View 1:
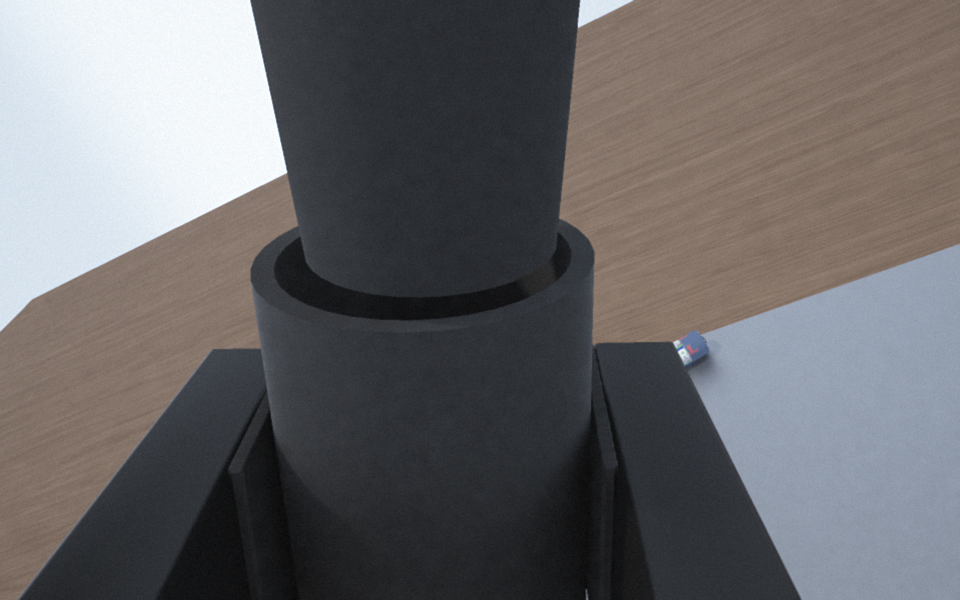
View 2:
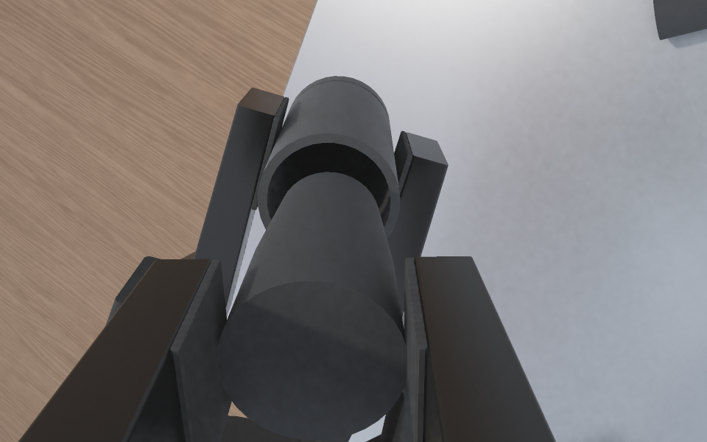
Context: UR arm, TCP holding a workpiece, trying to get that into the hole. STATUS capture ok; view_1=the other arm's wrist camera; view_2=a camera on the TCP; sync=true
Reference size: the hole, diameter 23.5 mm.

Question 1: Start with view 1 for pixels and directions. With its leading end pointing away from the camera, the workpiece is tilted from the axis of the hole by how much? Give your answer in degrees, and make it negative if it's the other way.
1
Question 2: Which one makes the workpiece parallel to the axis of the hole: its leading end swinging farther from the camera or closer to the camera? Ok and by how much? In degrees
1° closer
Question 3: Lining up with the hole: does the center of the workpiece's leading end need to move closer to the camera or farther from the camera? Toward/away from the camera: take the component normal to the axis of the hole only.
Farther
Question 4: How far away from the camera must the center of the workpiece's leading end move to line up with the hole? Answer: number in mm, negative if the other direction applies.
2.6
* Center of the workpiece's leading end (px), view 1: (431, 242)
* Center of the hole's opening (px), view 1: (423, 254)
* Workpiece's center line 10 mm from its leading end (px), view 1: (424, 112)
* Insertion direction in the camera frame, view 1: [0.03, 0.90, 0.43]
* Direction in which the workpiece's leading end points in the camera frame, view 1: [0.03, 0.90, 0.44]
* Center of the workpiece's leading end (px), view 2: (329, 219)
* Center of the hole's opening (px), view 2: (328, 202)
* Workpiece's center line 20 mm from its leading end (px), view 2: (323, 269)
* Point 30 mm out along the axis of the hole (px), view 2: (319, 276)
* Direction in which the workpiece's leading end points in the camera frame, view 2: [0.01, -0.40, 0.91]
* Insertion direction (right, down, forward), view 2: [0.01, -0.39, 0.92]
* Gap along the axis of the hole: 2.0 mm
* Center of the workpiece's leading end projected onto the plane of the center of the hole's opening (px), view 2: (329, 215)
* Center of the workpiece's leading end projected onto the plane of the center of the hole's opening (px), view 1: (432, 266)
